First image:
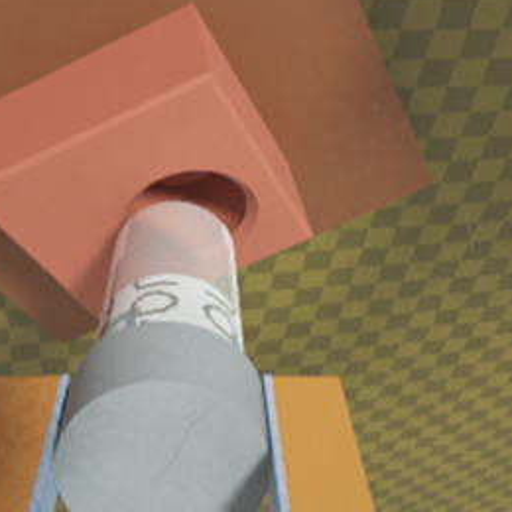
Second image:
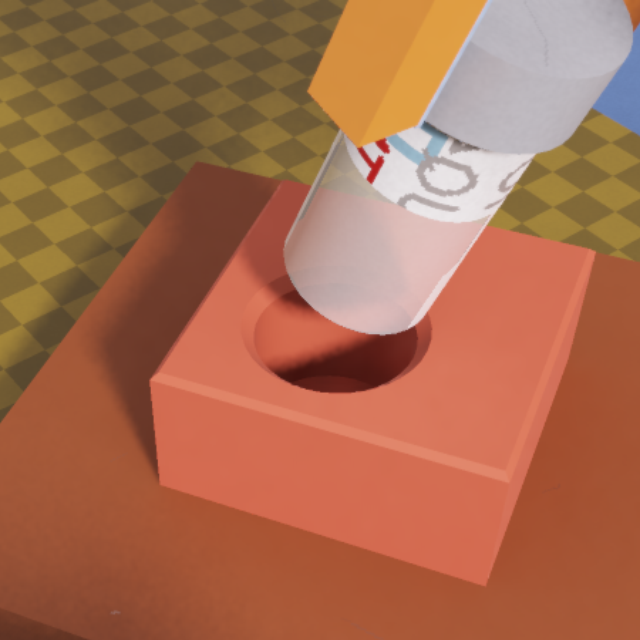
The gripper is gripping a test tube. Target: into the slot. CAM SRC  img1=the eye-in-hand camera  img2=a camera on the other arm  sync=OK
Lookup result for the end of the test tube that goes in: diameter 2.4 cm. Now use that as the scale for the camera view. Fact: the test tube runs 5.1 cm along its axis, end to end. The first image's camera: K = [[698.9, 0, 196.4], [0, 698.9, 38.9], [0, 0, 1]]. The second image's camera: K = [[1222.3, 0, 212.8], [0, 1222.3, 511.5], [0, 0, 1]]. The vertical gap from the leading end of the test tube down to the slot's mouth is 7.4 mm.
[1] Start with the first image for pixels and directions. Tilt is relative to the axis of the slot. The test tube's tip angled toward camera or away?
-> away
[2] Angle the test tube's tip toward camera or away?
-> toward
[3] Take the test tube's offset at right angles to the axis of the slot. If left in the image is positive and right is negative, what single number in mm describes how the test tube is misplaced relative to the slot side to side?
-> +4 mm
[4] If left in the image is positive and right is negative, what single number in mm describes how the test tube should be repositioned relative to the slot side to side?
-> -4 mm
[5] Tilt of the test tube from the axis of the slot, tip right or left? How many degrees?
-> Right, 6 degrees
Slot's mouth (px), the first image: x=190, y=220
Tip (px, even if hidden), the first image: x=174, y=252
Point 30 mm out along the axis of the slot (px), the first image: x=213, y=350
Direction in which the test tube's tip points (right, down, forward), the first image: [0.00, -0.27, 0.96]
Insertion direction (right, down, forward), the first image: [-0.14, -0.56, 0.81]
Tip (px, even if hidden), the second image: x=356, y=274
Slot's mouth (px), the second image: x=335, y=326
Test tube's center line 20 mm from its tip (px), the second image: x=411, y=180
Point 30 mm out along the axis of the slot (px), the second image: x=346, y=158
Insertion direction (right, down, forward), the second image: [0.03, 0.64, 0.77]
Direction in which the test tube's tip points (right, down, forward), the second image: [-0.28, 0.49, 0.83]
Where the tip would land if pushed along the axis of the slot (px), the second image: x=353, y=312
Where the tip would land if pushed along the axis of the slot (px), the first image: x=170, y=224
